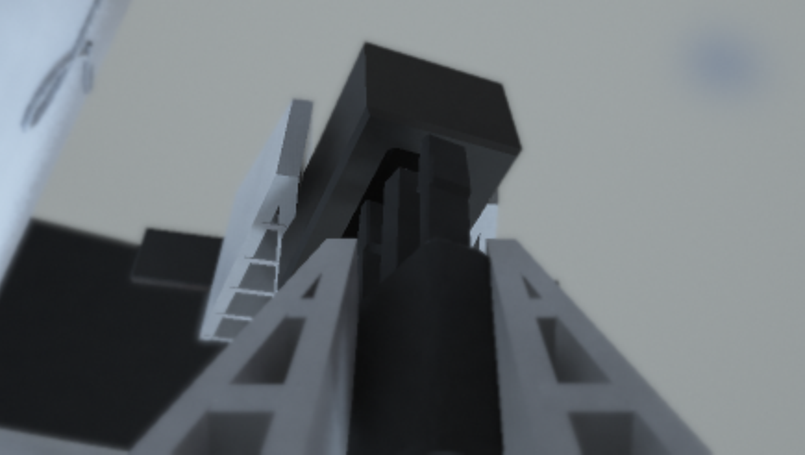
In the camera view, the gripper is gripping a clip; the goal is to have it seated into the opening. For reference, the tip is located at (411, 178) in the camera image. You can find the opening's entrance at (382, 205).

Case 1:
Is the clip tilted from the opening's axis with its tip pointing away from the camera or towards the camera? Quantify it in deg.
10 deg towards
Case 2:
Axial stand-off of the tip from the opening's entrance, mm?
4 mm
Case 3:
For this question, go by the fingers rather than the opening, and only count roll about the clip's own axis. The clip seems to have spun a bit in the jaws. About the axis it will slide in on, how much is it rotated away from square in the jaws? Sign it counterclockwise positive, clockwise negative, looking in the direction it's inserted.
-30°
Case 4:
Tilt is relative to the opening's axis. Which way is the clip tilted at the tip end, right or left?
Right
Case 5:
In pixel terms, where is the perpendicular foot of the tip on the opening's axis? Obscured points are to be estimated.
(383, 226)
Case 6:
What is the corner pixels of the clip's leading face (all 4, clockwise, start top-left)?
(427, 133), (466, 147), (396, 218), (360, 206)
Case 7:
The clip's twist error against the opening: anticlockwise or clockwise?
The twist error is clockwise.
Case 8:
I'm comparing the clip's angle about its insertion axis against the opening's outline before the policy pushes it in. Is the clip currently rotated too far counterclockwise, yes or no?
No.
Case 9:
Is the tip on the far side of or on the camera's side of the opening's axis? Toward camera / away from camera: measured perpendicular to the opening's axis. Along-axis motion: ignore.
Camera's side
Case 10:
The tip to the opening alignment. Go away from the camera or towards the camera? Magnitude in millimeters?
10 mm away
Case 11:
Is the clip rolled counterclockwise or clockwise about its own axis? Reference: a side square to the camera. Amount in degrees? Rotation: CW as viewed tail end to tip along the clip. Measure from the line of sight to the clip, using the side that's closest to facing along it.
29 deg clockwise
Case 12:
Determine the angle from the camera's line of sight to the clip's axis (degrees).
55
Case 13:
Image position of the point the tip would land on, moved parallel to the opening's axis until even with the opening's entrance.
(409, 159)
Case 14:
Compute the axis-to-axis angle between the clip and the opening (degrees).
12
